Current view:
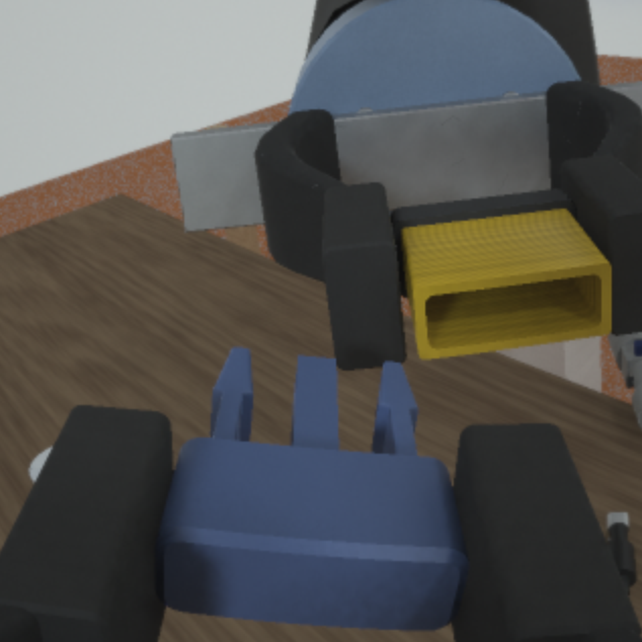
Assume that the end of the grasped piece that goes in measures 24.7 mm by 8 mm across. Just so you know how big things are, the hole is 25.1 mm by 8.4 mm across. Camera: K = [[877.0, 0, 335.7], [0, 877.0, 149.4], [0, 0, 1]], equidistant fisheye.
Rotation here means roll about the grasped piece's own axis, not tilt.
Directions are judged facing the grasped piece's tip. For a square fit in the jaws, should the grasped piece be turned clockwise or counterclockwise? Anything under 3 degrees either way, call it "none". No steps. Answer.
Clockwise
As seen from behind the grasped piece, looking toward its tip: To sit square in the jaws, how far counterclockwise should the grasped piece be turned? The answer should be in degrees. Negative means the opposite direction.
4
